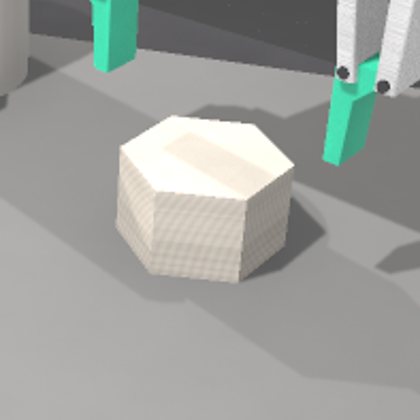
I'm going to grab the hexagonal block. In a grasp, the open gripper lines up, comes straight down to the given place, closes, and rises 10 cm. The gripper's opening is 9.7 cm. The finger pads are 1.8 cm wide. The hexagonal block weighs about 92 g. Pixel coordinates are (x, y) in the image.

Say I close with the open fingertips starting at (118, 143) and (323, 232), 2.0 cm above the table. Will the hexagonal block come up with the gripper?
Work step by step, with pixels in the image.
Way in: clear.
The fingers overlap it by 1.7 cm from their tips.
Width at the pads: 5.6 cm
Once gripped, the pads press on it head-on.
Weight: about 92 g
Center of mass: (203, 197), 0.8 cm horizontally from the middle of where it's gripped
The pads can hold that.
Answer: Yes.
